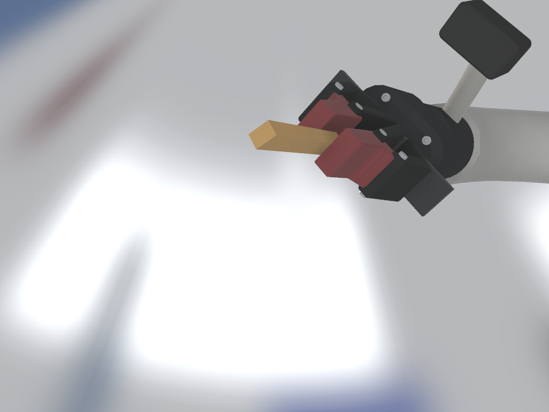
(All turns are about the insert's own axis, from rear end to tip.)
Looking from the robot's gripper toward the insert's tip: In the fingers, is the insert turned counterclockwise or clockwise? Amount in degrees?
Counterclockwise, 12°

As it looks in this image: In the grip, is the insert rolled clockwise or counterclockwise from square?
Clockwise
